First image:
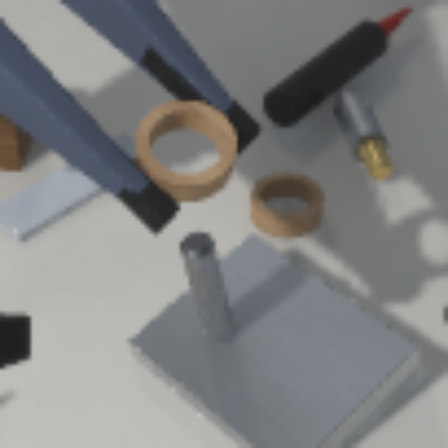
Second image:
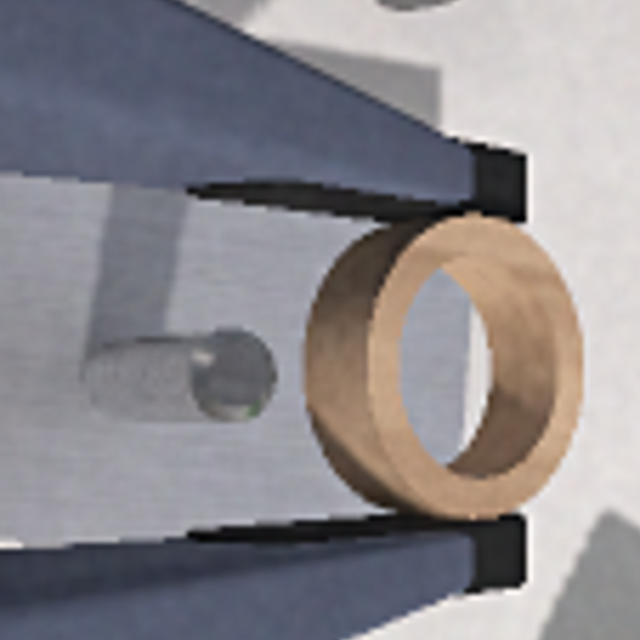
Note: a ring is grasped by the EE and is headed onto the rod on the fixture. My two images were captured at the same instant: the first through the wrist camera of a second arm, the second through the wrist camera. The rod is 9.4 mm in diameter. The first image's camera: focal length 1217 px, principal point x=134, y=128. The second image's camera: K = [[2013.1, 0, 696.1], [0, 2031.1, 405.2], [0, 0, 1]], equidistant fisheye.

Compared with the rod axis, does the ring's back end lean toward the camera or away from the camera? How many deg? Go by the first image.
Toward, 14°
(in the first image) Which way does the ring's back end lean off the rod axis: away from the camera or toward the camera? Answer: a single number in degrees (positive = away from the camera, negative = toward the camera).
-14
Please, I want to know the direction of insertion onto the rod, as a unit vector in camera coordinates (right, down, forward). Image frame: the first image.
[0.20, 0.69, 0.70]
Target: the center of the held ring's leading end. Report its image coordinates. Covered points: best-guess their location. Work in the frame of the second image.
x=413, y=368
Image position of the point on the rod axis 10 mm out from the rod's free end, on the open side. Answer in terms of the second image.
x=273, y=374
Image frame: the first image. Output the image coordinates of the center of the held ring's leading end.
x=184, y=160
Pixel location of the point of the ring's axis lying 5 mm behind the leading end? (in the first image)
x=185, y=149
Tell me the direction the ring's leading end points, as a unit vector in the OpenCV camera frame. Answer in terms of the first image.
[-0.02, 0.55, 0.84]
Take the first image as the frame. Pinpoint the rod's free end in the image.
x=196, y=241
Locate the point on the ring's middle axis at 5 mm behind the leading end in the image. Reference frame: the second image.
x=453, y=367
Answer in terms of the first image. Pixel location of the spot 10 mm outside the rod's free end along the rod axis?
x=189, y=217
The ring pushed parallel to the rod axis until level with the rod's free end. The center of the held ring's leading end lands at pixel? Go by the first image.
x=206, y=246
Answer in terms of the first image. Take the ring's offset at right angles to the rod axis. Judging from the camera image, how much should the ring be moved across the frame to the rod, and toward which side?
2.2 mm toward the left
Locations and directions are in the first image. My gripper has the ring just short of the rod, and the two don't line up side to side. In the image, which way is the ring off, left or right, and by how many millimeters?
Right, 2.2 mm
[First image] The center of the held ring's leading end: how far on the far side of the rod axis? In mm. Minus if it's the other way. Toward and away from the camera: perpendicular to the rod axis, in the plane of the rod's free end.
-2.6
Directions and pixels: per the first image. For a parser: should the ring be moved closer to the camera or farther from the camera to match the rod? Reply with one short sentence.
It should be moved farther from the camera.
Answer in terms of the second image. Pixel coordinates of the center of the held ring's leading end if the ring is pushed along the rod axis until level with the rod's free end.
x=270, y=374
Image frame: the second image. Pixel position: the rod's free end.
x=238, y=375
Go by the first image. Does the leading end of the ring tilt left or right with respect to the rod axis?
Left
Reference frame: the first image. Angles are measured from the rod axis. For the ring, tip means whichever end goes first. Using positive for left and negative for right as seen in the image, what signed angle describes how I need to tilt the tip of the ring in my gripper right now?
-11°
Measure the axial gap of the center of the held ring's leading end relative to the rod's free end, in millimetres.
34.4 mm
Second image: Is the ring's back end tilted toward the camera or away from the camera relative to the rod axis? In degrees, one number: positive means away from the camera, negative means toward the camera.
17
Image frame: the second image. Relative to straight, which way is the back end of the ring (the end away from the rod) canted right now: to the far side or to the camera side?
Far side
